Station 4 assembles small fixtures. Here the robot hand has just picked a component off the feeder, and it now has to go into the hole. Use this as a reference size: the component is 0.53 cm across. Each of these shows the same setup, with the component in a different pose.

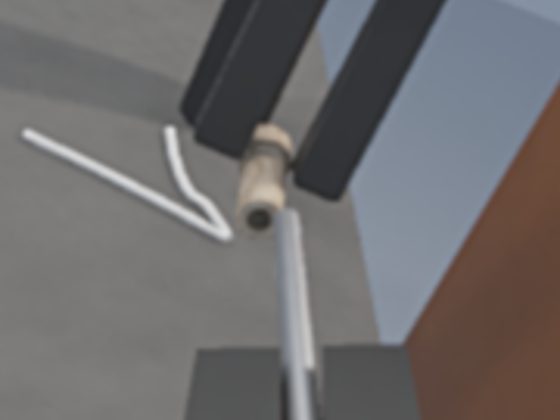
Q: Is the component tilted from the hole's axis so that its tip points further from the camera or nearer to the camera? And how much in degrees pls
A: 0°
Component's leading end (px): [285, 220]
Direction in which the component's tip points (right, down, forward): [-0.12, -0.30, 0.95]

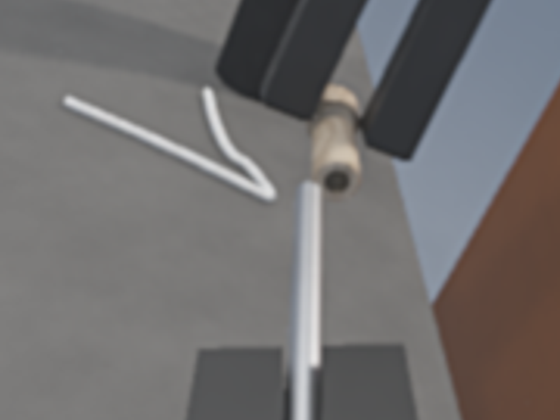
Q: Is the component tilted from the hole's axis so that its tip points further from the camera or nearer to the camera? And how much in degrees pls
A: Nearer, 5°
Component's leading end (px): [308, 193]
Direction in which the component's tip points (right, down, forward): [-0.04, -0.42, 0.91]

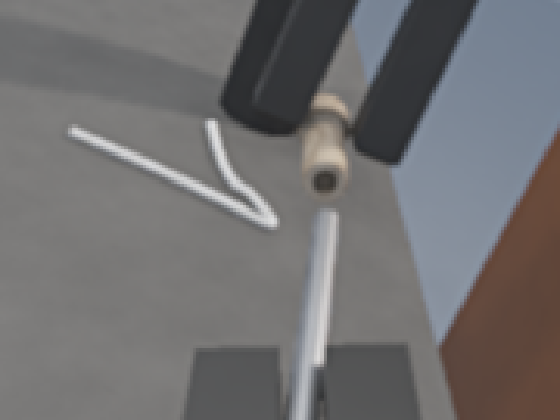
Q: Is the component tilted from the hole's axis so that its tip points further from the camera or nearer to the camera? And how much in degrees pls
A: 0°
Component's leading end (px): [325, 221]
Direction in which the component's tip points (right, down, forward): [0.02, -0.29, 0.96]

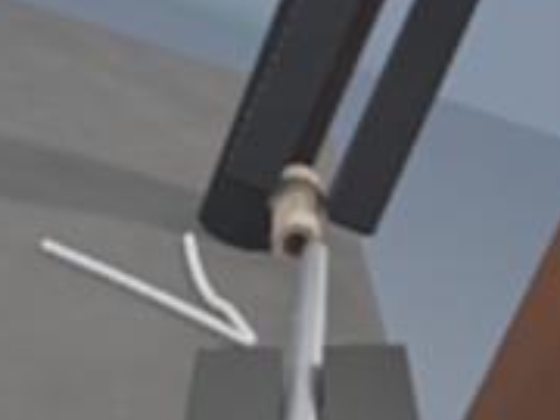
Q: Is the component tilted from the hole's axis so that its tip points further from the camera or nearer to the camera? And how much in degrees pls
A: 0°
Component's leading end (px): [314, 254]
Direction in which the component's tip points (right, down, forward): [-0.02, -0.14, 0.99]

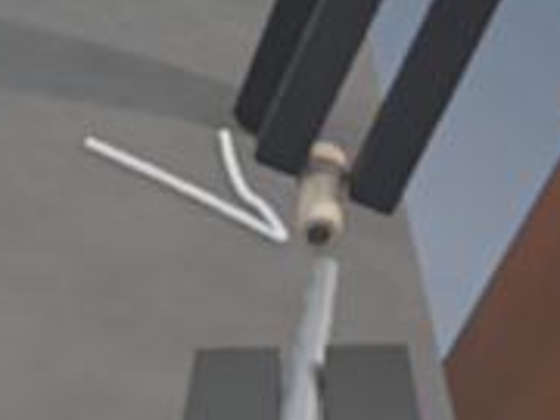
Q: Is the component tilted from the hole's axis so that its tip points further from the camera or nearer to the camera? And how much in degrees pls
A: Further, 14°
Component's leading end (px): [324, 270]
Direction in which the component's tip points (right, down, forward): [0.02, -0.07, 1.00]

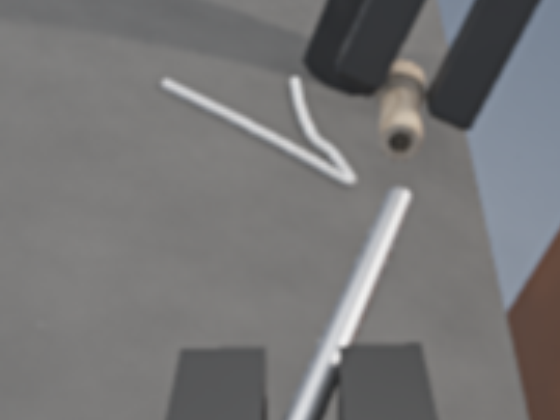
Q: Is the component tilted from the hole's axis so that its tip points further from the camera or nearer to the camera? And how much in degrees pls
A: Nearer, 5°
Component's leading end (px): [398, 199]
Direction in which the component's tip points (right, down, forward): [0.27, -0.40, 0.87]

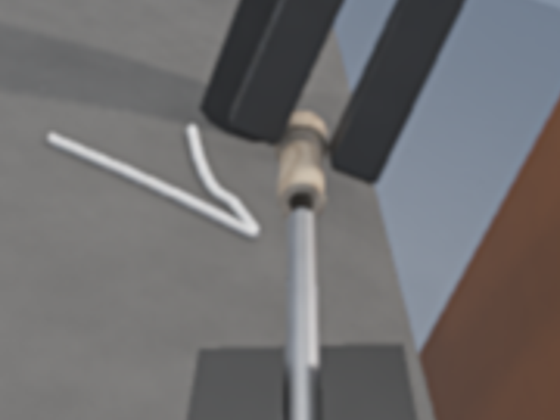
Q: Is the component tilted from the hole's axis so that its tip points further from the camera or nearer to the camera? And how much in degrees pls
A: 0°
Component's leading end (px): [301, 220]
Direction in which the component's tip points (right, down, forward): [-0.06, -0.30, 0.95]

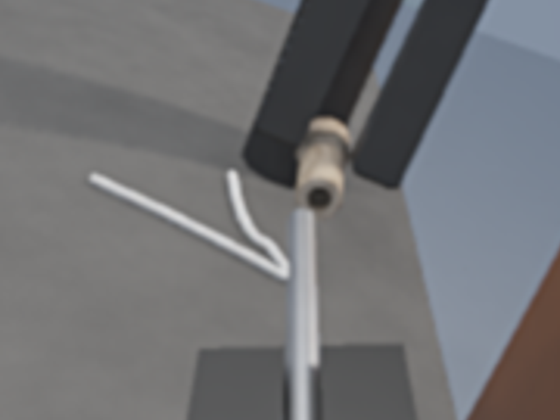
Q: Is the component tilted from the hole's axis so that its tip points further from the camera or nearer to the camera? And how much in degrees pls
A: Nearer, 4°
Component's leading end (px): [301, 220]
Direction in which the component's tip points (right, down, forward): [-0.06, -0.30, 0.95]
